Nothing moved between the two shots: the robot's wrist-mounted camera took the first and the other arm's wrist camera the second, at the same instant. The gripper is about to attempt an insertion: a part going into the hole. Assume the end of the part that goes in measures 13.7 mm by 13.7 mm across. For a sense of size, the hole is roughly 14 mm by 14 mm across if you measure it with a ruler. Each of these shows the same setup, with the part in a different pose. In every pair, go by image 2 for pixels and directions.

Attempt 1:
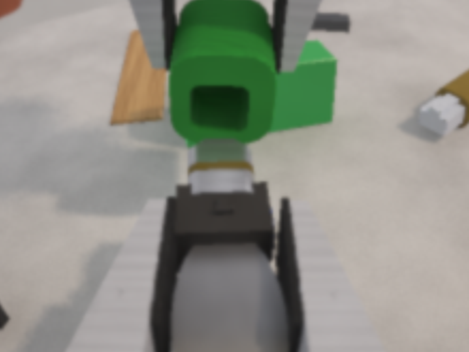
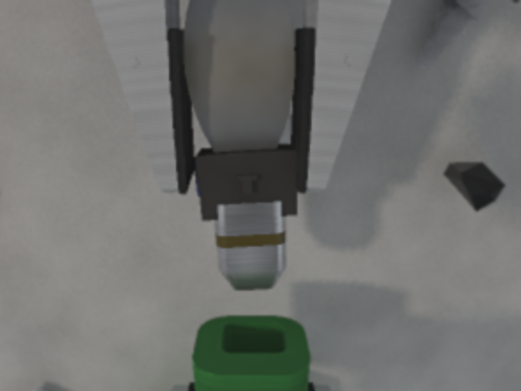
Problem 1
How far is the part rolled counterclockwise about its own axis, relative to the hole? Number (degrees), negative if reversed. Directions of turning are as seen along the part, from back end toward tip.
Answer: +1

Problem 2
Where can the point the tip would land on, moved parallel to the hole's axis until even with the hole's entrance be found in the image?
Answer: (253, 330)

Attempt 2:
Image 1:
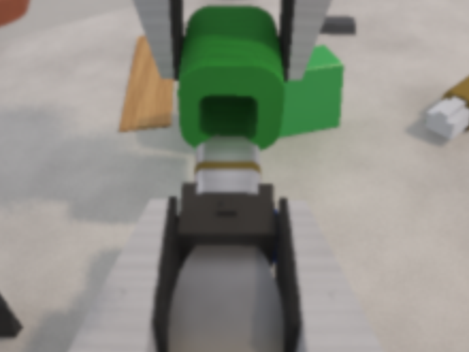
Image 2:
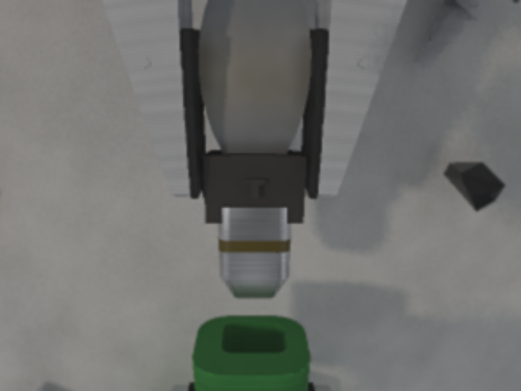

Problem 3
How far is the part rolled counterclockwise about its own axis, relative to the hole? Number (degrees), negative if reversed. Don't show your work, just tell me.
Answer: 0

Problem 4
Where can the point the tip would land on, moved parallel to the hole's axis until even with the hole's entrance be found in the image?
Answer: (253, 337)

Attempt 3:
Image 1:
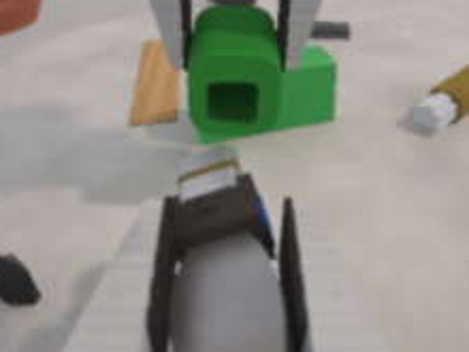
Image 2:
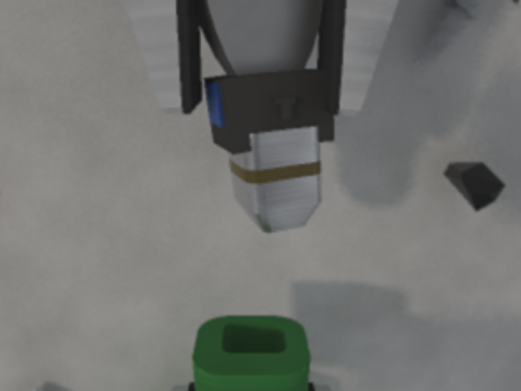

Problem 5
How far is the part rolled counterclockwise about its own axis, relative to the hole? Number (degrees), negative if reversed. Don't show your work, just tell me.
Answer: +18

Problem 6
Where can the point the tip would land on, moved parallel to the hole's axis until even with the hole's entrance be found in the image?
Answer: (275, 342)

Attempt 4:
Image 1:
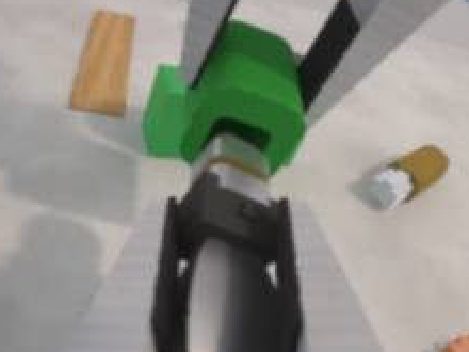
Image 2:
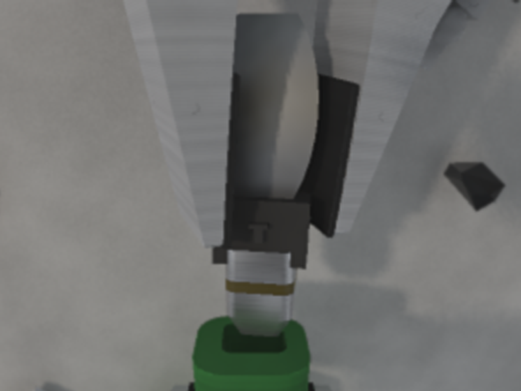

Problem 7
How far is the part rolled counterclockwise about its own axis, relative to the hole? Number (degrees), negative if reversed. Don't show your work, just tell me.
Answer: -8

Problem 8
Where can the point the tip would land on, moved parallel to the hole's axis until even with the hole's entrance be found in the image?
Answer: (261, 337)

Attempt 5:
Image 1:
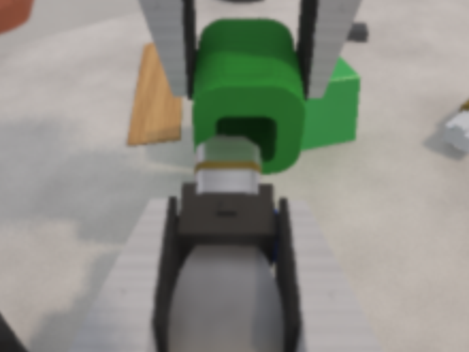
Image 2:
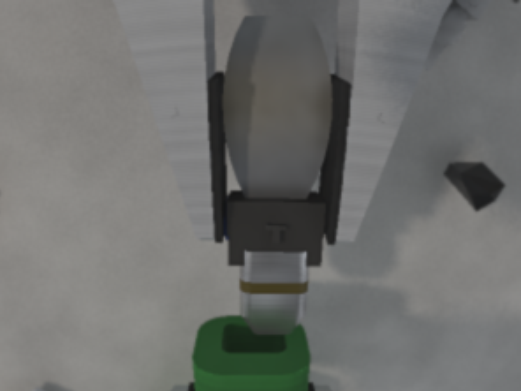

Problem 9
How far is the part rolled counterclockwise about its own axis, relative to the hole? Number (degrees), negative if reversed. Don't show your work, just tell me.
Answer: -1

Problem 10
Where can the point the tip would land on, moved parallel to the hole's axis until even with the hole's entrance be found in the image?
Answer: (271, 335)

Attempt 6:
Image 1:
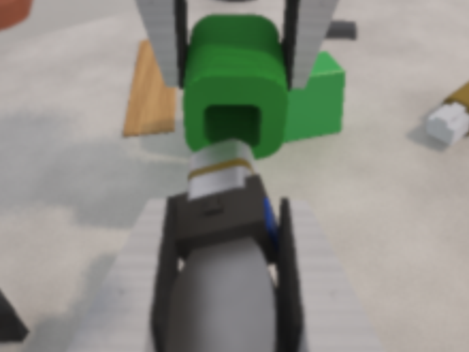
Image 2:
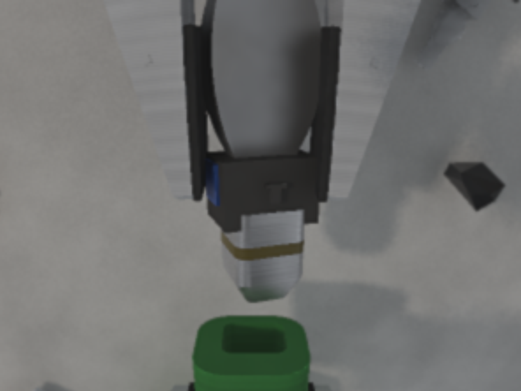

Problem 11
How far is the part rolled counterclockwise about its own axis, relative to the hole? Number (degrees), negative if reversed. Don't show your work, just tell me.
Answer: +19

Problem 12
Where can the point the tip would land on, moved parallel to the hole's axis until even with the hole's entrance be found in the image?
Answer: (260, 338)
